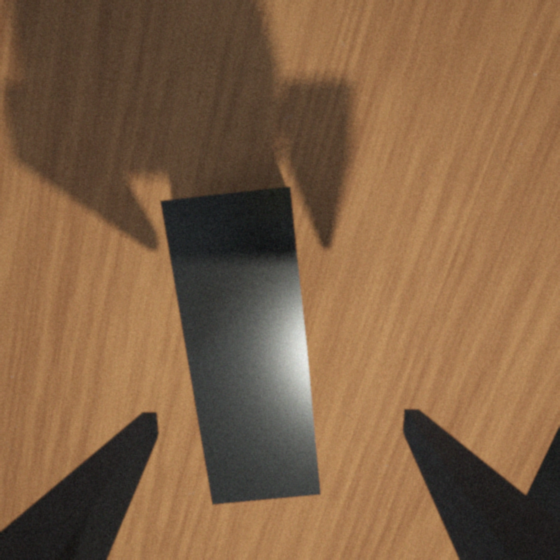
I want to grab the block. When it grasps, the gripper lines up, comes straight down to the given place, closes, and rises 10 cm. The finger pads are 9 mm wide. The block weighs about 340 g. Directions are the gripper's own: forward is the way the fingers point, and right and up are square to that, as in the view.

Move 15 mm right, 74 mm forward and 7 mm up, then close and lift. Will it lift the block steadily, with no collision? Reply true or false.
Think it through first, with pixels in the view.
Open fingertips: (232, 322) and (386, 320)
Their height above the table: 24 mm
Way in: a finger hits the block at (220, 365).
Answer: false

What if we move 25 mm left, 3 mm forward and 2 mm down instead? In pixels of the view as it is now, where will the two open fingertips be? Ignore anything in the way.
(80, 424) and (320, 421)

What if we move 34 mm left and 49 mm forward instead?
(113, 357) and (289, 355)

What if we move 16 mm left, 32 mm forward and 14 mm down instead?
(144, 408) and (335, 406)

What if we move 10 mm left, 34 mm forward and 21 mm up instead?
(154, 322) and (353, 319)

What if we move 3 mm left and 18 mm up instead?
(142, 369) and (396, 366)

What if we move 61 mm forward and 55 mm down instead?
(204, 451) and (357, 449)

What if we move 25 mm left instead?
(74, 423) and (320, 420)

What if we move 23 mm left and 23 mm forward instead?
(113, 387) and (320, 385)
